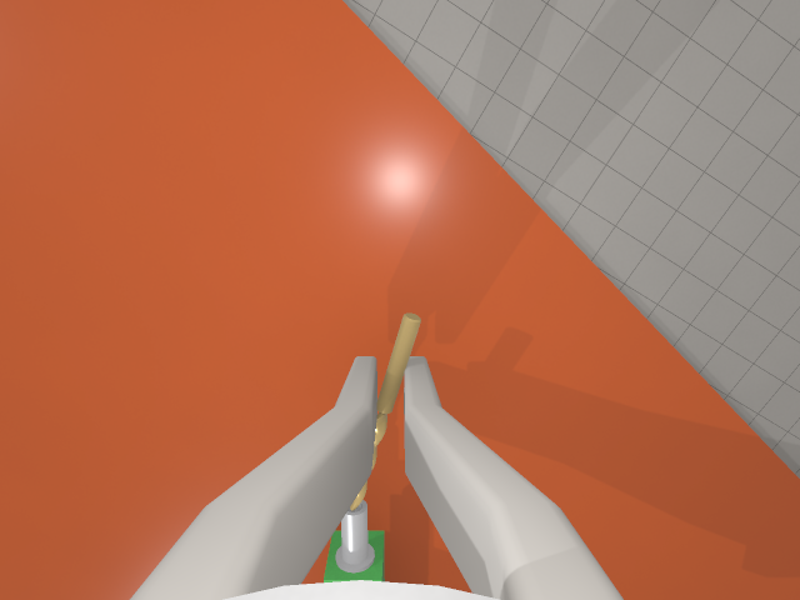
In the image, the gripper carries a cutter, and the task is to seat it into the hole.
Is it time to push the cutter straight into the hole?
Not yet. Swing the cutter's rear end 14° left and 11° away from the camera, pivoting on its leading end. Then slide it straight in.
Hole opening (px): (353, 506)
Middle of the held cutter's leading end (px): (353, 504)
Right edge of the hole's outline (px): (362, 505)
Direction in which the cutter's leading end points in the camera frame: [-0.26, 0.89, 0.37]
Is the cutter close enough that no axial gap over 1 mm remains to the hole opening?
Yes
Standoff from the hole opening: 1 mm
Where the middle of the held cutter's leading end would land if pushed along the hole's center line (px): (353, 506)
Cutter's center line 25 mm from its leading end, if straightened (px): (351, 430)
